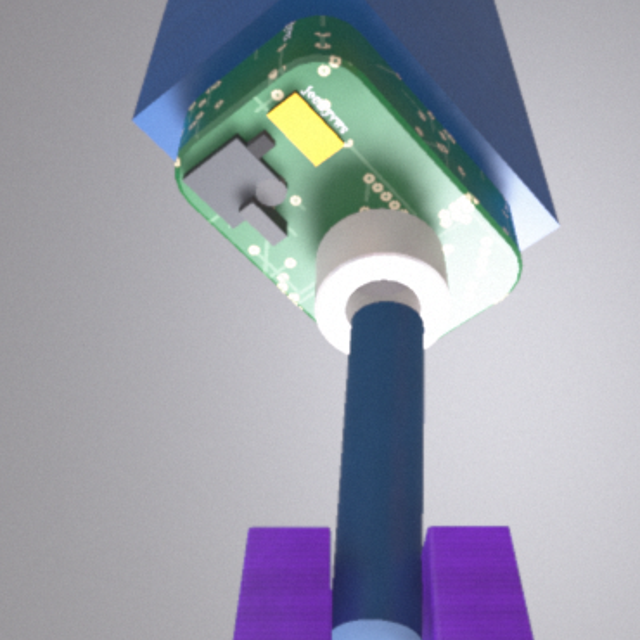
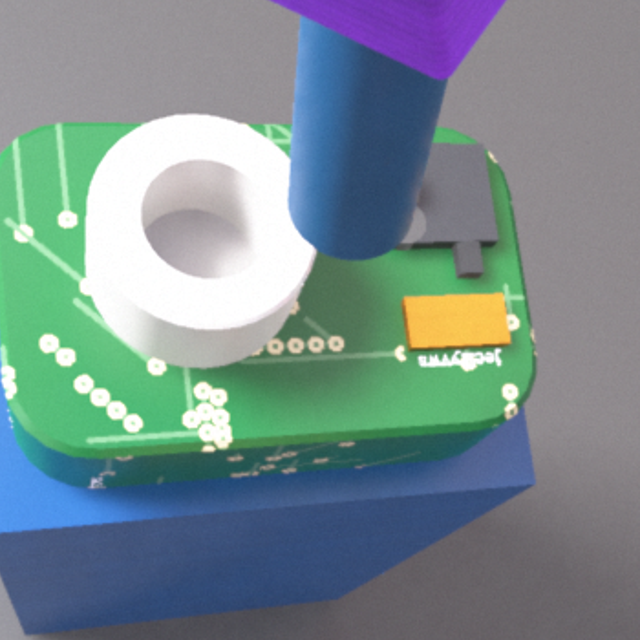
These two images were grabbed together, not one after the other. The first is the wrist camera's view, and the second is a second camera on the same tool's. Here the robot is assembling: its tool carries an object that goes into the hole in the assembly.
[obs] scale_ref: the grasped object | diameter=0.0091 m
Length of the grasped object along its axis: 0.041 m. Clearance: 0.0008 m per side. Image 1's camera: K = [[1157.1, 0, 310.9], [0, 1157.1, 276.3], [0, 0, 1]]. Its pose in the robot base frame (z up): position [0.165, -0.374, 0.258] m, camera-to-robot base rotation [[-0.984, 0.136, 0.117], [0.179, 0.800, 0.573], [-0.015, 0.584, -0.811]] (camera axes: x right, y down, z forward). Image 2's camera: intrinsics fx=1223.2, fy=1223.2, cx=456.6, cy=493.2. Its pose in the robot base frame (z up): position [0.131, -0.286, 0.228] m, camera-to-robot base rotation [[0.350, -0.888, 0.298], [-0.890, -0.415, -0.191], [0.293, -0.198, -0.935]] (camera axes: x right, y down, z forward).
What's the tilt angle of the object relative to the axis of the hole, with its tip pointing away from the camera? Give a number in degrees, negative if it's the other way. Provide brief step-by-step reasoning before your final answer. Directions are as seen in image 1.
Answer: If it were straight, the object would be seen about 38° from end-on
It's seen about 48° from end-on
Its rear end leans 48 - 38 = 10° further from the camera, so its tip points nearer to the camera
Final answer: -10

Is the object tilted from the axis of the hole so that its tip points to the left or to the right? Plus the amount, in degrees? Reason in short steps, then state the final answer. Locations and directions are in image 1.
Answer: Tip at (387, 326)
30 mm back along its center line: (378, 543)
If it were straight, that would be at (398, 511)
The difference has a component of 22.2 px to the left
At about 9.85 px/mm, that's 22.2 / 9.85 = 2.3 mm
Its rear end leans asin(2.3 / 30) = 4° that way, so its tip points to the right
Final answer: 4 degrees right

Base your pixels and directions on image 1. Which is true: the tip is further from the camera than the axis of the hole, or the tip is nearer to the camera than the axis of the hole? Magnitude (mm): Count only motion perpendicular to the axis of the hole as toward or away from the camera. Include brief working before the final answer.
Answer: Image 1: tip at (387, 326), hole at (383, 310)
Image 2: tip at (350, 205), hole at (206, 218)
Let g be the gap along the axis, d the offset away from image 1's camera, and s the offset to the right in image 1
s ≈ 0.4 mm
In image 1 it looks 2.0 mm out along the axis: 0.61 g + 0.79 d = 2.0
In image 2 it looks 9.4 mm across the axis (right is positive): -0.96 d - 0.29 s = 9.4
Solving: g = 16.1 mm, d = -9.9 mm
Final answer: 9.9 mm nearer
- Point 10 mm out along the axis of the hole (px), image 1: (385, 356)
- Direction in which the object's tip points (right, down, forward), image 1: [0.08, -0.72, 0.69]
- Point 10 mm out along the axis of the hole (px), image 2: (220, 164)
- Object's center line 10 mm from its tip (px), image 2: (365, 116)
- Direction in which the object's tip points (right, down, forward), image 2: [-0.17, 0.34, 0.92]
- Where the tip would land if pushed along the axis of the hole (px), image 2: (309, 286)
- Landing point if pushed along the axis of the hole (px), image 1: (382, 250)

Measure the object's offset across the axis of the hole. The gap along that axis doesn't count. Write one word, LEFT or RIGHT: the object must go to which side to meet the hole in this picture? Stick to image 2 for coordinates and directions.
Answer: LEFT

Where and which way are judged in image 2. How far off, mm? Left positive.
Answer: -9.7 mm
